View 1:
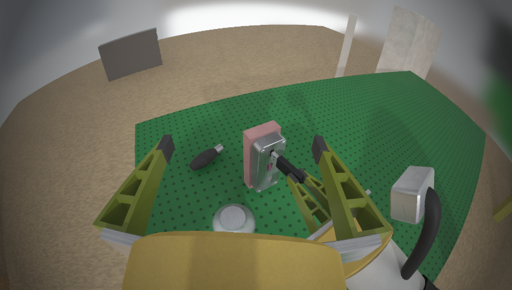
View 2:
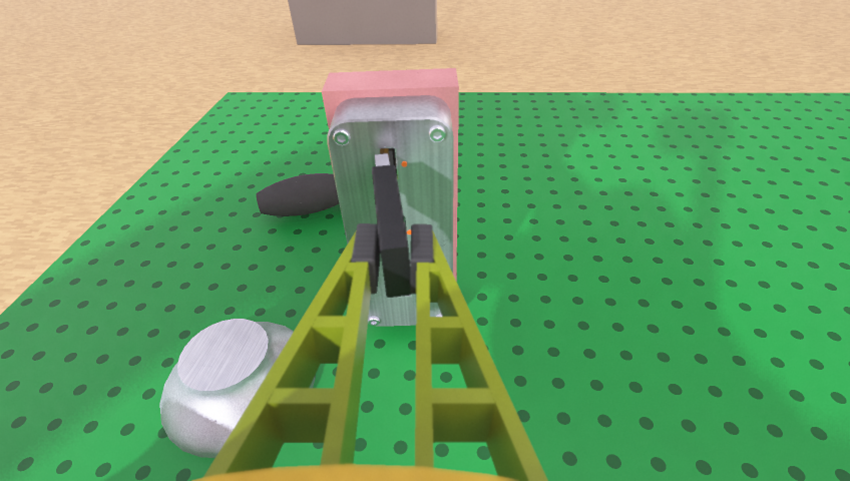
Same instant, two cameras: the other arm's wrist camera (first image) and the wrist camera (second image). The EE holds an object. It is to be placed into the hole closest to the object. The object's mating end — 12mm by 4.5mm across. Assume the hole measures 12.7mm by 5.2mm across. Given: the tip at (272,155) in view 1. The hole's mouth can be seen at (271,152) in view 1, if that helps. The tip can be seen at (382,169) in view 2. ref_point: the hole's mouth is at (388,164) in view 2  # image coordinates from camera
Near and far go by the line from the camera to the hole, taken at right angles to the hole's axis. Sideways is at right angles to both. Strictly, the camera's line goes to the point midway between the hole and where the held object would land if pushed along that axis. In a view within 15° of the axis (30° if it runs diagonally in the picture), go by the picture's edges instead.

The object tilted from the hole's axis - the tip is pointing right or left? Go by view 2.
left
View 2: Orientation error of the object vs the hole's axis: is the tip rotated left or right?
left
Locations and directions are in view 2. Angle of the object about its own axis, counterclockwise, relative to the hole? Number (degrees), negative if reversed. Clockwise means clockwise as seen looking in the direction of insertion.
-0.3
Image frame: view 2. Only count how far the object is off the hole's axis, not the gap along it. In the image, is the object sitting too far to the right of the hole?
No
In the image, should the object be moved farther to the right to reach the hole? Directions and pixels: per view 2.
Yes
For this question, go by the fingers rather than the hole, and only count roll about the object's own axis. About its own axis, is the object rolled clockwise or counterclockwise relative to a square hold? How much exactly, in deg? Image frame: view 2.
counterclockwise, 2.8°
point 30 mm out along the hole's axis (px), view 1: (285,168)
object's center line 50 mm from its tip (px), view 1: (300,180)
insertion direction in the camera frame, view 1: [-0.52, -0.63, 0.58]
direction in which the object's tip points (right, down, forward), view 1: [-0.63, -0.58, 0.52]
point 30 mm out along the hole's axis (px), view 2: (383,216)
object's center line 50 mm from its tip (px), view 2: (396,270)
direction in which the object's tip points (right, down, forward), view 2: [-0.15, -0.66, 0.74]
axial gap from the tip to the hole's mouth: 3.2 mm
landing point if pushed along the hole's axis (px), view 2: (383,164)
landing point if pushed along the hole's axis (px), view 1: (270,153)
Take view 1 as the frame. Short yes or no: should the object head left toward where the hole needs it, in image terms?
No
